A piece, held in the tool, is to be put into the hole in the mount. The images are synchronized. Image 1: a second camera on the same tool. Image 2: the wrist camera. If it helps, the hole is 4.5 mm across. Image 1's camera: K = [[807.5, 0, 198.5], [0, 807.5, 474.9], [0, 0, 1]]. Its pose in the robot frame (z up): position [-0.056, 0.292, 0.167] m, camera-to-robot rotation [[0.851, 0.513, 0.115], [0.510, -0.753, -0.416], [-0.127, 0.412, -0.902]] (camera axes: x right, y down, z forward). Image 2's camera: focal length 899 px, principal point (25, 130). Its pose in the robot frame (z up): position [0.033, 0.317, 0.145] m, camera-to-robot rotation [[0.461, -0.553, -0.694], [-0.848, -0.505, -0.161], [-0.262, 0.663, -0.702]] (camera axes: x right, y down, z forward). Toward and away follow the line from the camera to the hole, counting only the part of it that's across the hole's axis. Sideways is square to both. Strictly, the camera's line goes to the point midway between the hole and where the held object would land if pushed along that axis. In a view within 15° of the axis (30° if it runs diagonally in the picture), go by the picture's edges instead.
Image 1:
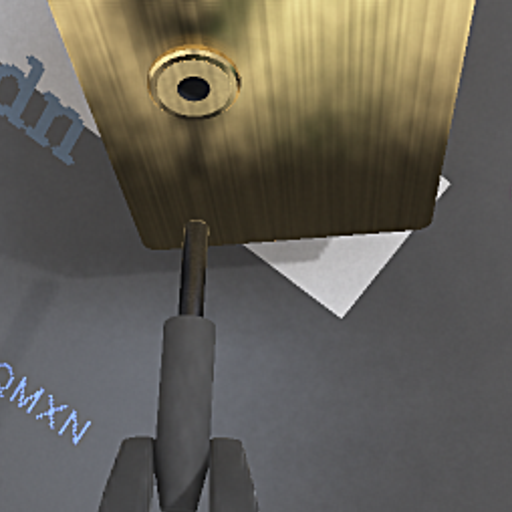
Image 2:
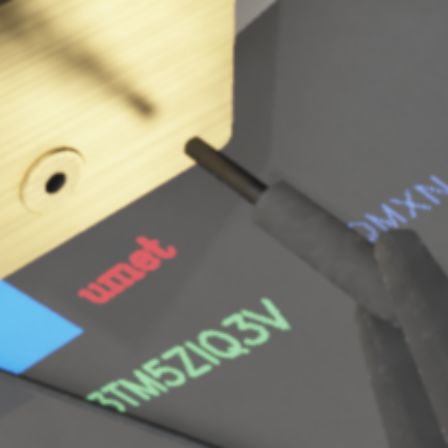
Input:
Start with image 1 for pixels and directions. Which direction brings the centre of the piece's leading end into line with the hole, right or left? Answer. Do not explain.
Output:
Left
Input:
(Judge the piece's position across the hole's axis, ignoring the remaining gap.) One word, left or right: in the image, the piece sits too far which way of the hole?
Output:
right
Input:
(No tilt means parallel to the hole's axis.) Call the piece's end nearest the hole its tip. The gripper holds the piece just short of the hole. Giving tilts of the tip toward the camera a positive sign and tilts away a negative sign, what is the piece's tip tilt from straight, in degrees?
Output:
+4°
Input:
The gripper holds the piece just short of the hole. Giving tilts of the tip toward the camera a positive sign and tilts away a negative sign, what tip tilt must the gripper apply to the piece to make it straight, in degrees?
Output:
-4°
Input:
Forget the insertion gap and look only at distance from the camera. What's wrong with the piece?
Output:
Too far from the camera.
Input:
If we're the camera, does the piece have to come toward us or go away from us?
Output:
toward us
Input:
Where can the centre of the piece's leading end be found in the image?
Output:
(196, 224)
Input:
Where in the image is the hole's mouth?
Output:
(193, 89)
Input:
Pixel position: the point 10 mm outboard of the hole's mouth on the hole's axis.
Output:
(192, 150)
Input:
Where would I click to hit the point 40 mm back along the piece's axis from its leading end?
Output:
(181, 460)
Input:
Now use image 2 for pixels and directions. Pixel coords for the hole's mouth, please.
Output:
(55, 182)
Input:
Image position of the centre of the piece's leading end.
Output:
(189, 143)
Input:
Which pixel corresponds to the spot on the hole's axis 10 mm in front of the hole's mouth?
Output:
(92, 217)
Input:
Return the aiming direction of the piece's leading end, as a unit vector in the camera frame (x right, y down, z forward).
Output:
[-0.60, -0.51, 0.62]
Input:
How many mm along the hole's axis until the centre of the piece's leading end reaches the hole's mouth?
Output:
4.1 mm
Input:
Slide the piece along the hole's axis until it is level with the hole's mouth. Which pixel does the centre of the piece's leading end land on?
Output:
(173, 131)
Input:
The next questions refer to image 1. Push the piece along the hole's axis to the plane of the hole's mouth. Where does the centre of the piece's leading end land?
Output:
(196, 202)
